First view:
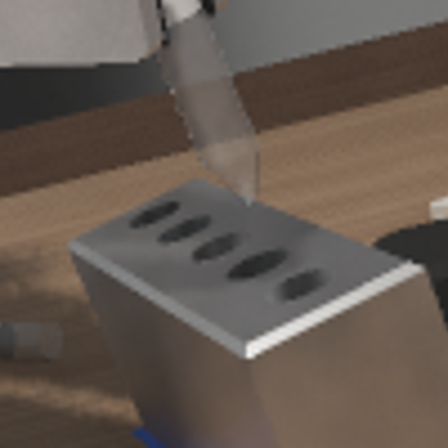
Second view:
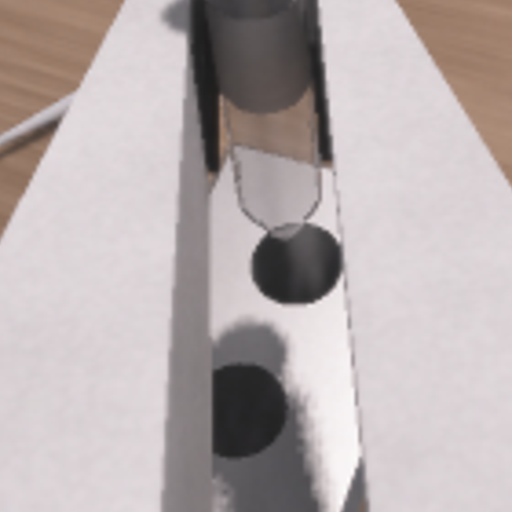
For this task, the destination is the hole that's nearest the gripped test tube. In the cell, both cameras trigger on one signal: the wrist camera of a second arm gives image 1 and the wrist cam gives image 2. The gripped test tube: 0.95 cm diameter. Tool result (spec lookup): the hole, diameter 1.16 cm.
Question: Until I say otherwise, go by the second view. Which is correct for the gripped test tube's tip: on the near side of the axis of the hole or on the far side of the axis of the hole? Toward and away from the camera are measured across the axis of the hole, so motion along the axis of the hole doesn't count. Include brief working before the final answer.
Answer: The second view: leading end at [284, 230], hole at [297, 263]
The first view: leading end at [249, 200], hole at [299, 285]
Let g be the gap along the axis, d the offset away from the second view's camera, and s the offset to the right in the second view
s ≈ -0.8 mm
In the second view it looks 3.8 mm out along the axis: 0.51 g + 0.86 d = 3.8
In the first view it looks 15.6 mm out along the axis: 0.95 g - 0.22 d - 0.22 s = 15.6
Solving: g = 15.2 mm, d = -4.6 mm
Answer: Near side
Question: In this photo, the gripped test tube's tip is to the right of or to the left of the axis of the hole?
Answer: Left
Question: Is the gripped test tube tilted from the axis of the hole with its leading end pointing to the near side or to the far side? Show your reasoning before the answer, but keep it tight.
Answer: If it were straight, the gripped test tube would be seen about 32° from end-on
It's seen about 30° from end-on
Its tail end leans 32 - 30 = 2° to the near side, so its leading end points to the far side
Answer: Far side
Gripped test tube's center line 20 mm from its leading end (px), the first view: [201, 84]
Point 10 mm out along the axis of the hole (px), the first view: [278, 229]
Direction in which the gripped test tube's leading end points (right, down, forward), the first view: [0.41, 0.82, 0.39]
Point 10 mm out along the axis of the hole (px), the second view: [290, 219]
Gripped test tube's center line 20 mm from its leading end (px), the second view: [272, 134]
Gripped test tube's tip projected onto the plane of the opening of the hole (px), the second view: [296, 297]
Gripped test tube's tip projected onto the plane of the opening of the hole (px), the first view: [282, 284]
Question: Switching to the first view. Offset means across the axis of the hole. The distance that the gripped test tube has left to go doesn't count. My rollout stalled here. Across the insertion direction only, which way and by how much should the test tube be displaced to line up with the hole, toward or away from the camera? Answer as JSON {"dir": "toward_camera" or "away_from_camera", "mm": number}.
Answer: {"dir": "toward_camera", "mm": 3.8}
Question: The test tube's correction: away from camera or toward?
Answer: Toward the camera.
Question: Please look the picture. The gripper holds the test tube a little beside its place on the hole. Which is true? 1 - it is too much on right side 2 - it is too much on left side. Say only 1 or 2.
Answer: 2
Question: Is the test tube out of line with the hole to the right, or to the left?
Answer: left
